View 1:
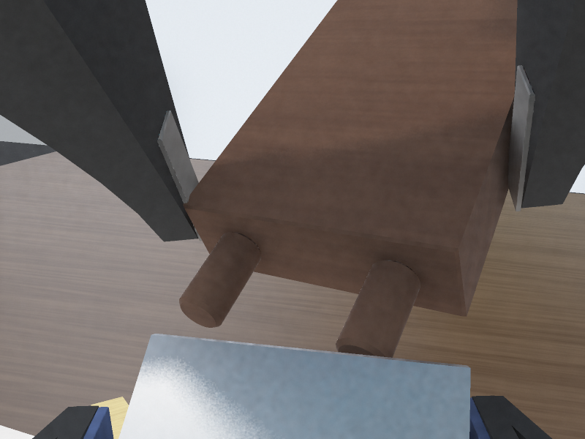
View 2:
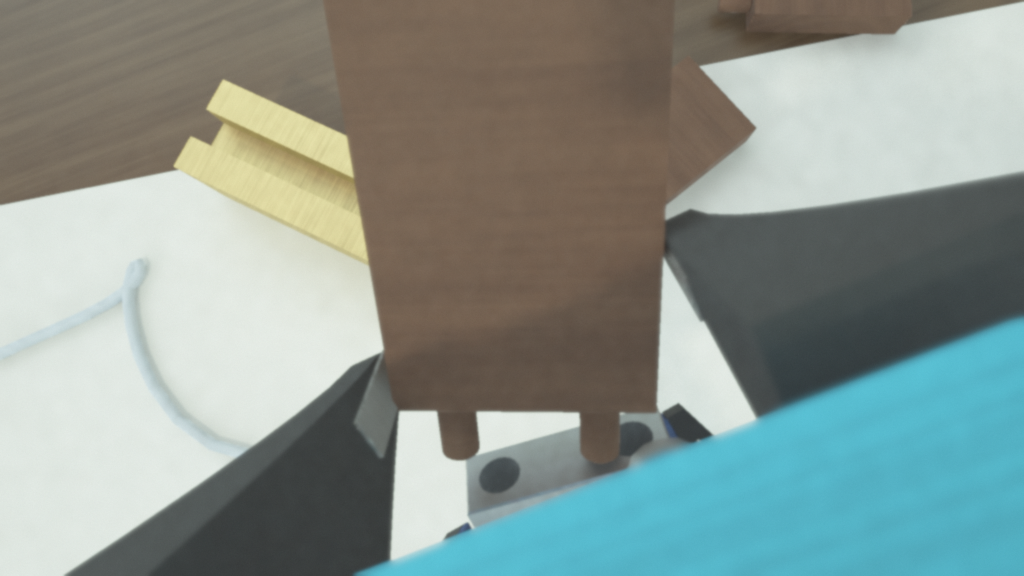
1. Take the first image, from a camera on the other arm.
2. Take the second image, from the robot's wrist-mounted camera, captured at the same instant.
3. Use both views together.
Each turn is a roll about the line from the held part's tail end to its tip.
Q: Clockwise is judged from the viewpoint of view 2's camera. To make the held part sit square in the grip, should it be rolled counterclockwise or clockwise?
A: counterclockwise
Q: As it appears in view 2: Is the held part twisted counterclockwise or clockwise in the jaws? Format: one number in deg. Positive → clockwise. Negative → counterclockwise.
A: 5.8
